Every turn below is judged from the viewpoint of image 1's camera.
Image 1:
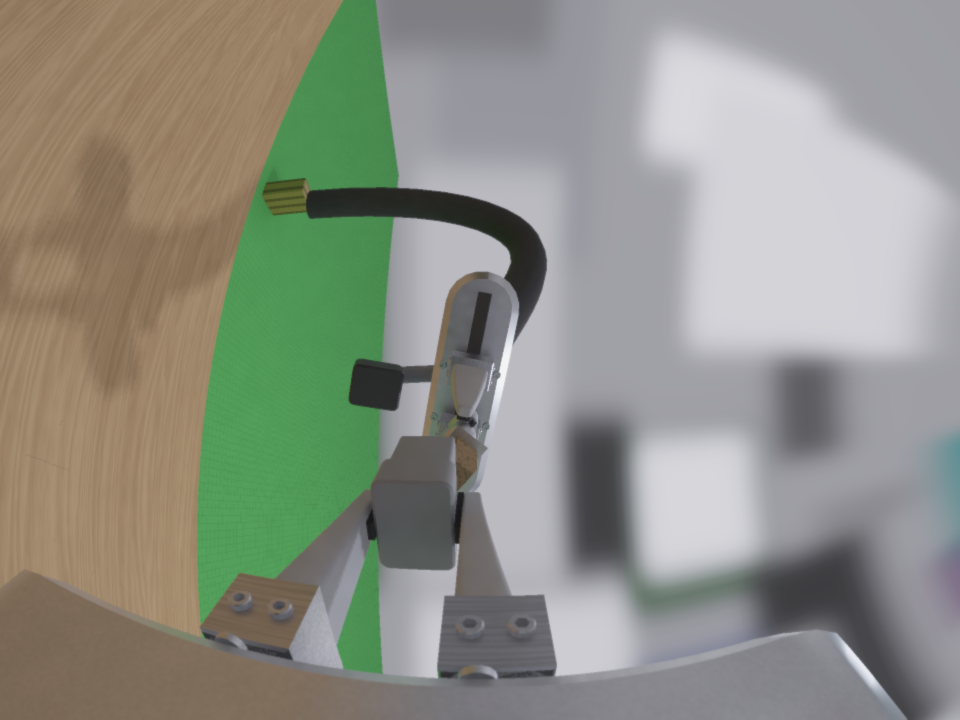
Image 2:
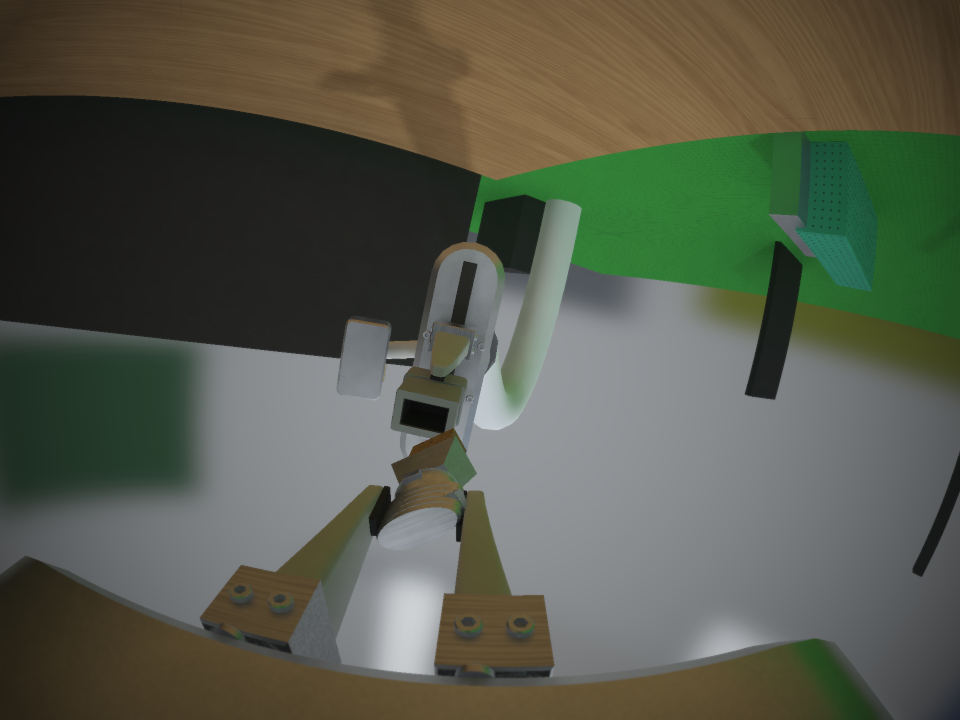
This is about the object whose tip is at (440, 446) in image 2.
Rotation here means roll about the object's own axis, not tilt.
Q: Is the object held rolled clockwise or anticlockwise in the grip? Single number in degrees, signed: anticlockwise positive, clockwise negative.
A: -28
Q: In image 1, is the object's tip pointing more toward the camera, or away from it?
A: Toward
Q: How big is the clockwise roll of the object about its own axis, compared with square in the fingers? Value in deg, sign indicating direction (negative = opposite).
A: 28
